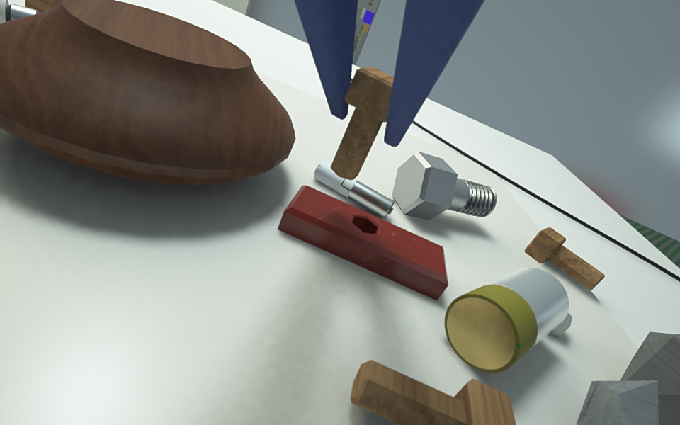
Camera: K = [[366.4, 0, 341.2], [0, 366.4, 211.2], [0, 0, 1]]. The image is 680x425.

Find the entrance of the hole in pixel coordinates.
[366, 224]
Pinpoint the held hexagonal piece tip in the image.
[343, 173]
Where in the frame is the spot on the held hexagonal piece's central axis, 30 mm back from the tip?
[374, 103]
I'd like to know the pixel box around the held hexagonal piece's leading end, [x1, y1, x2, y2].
[332, 166, 354, 179]
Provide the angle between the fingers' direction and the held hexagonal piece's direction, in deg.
47°
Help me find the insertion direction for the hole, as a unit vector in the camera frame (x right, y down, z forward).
[-0.37, 0.80, 0.48]
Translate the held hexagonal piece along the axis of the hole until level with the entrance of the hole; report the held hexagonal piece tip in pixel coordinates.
[328, 206]
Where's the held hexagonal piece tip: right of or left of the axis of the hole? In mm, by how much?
left, 17.5 mm
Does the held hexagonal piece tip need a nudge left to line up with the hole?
no
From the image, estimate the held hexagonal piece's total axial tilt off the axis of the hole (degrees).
0°
